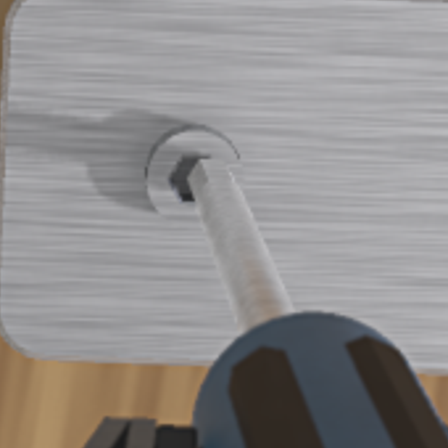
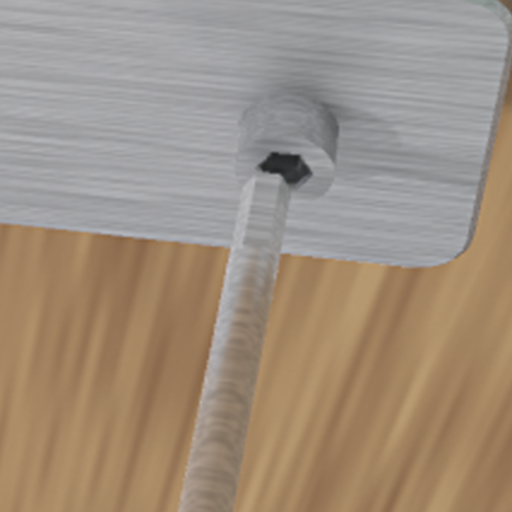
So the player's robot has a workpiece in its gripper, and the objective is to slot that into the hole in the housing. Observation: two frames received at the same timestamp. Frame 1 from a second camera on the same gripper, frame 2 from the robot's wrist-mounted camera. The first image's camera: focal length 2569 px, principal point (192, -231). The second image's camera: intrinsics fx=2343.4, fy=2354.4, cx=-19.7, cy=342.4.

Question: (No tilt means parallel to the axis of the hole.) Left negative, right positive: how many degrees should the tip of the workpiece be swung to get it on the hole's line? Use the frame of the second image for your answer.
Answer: -2.8°
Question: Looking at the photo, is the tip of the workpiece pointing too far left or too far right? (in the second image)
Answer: It's pointing too far right.
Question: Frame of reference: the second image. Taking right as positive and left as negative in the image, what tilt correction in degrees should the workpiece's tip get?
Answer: -2.8°
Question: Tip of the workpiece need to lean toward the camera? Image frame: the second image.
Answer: Yes
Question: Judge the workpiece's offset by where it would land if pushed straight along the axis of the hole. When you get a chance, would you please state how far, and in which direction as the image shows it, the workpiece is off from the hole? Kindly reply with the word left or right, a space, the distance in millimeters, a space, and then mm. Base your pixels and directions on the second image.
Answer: left 1 mm
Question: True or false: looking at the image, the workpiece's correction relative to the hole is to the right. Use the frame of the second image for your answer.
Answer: True
